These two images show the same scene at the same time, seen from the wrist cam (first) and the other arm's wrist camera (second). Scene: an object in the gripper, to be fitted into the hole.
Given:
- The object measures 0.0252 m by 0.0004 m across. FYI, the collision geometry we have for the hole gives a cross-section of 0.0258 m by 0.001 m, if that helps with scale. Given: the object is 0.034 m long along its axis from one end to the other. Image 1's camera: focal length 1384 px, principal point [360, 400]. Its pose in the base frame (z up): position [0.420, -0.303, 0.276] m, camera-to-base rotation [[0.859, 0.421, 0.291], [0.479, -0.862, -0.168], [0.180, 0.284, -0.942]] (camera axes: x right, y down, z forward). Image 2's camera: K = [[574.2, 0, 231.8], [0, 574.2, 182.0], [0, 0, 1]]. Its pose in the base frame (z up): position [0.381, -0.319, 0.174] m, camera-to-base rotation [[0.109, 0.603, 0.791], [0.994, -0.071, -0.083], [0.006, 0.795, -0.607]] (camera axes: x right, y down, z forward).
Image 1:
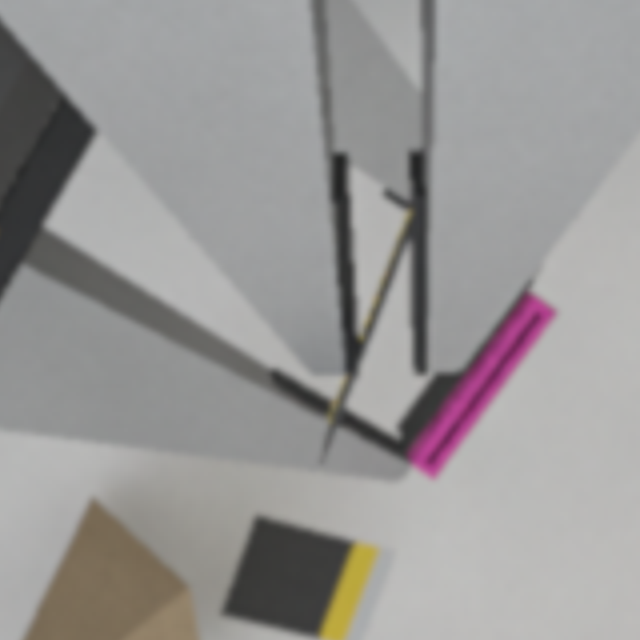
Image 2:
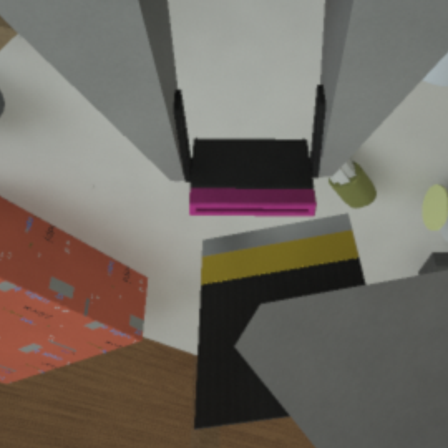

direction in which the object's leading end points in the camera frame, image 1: [0.01, -0.15, 0.99]
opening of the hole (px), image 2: [252, 210]
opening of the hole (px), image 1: [484, 389]
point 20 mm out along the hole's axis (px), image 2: [255, 283]
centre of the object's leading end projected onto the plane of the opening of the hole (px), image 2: [267, 133]
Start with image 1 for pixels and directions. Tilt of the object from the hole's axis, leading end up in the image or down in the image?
down
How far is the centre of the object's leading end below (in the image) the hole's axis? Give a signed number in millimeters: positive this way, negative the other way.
-15.0
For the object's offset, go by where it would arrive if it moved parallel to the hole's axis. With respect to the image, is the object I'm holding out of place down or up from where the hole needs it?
up
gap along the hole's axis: 24.8 mm
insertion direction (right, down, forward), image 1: [-0.06, -0.21, 0.98]
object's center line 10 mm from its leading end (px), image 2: [278, 271]
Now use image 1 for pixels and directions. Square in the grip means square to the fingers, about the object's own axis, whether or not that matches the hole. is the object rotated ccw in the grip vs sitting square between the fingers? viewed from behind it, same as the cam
no
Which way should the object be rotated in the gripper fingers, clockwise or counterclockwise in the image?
Counterclockwise
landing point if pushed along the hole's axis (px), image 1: [358, 281]
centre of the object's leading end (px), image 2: [274, 227]
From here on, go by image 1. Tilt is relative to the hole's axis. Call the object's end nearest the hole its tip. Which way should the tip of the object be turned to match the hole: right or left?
Left
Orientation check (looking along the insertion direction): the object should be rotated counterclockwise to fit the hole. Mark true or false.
False
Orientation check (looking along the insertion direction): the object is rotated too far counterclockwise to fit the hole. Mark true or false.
True
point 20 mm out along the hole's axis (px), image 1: [508, 422]
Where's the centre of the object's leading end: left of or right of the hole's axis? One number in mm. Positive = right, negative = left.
-17.3
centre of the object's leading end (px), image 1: [371, 308]
